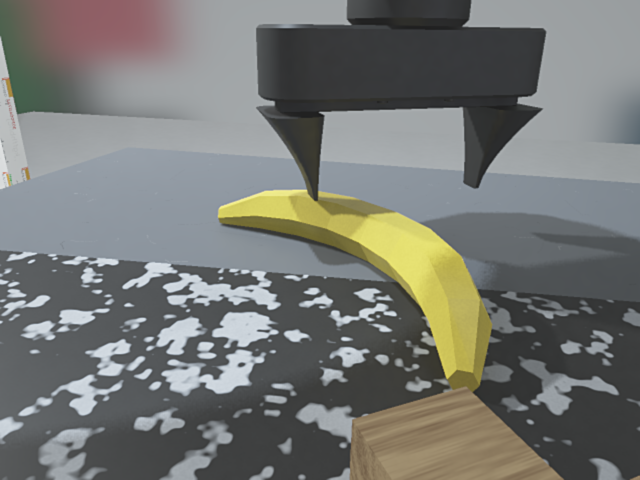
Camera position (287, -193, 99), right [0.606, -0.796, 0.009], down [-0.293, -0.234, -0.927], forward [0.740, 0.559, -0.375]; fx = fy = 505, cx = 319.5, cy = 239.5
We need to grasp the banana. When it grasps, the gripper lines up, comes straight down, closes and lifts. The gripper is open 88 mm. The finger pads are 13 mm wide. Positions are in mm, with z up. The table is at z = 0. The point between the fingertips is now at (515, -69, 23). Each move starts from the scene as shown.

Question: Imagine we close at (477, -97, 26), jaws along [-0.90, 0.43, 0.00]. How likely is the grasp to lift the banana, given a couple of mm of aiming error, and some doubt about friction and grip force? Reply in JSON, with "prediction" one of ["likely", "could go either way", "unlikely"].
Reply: {"prediction": "unlikely"}

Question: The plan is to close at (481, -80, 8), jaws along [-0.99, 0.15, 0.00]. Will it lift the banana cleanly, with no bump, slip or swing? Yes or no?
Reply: Yes
